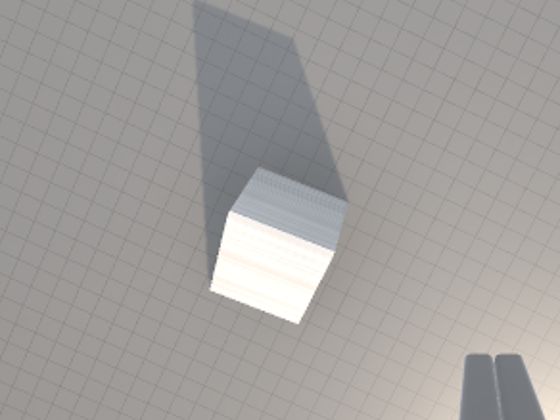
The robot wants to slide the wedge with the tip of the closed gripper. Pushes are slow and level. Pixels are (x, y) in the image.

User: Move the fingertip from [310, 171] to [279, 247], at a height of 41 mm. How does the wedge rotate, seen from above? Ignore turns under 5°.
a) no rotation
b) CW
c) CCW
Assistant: a
